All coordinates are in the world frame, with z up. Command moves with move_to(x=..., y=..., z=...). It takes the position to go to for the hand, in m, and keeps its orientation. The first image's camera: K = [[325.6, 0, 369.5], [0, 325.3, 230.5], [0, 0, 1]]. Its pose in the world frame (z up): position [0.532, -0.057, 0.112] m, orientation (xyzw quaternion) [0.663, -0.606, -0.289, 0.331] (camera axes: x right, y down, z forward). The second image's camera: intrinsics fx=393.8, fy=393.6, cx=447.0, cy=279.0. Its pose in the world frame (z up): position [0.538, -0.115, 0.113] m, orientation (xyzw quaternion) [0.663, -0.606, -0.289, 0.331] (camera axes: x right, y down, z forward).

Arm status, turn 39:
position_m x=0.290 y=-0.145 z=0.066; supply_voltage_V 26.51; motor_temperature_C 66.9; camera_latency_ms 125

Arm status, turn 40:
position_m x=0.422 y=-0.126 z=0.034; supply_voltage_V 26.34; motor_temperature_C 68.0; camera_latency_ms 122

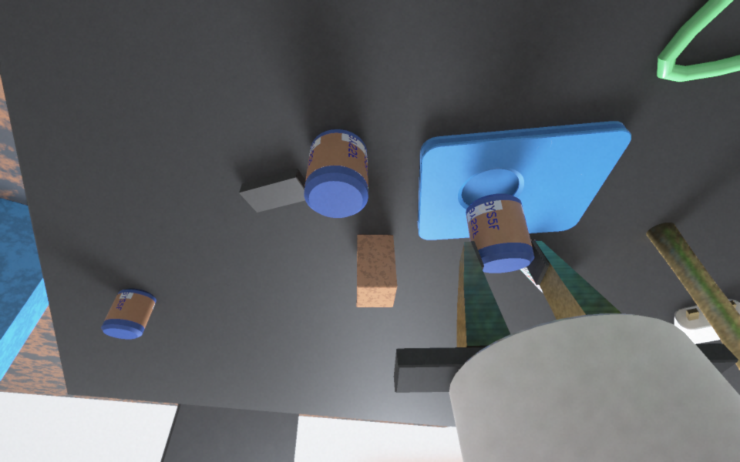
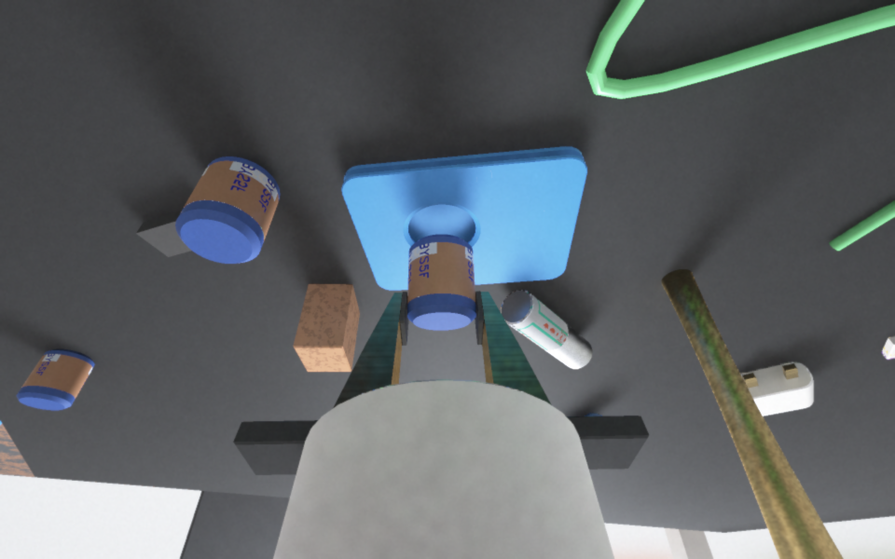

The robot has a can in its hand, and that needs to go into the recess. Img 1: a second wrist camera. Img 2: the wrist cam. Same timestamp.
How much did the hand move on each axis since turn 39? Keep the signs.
x=0.132 y=0.019 z=-0.032
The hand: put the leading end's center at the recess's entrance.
move_to(x=0.423, y=-0.126, z=0.027)
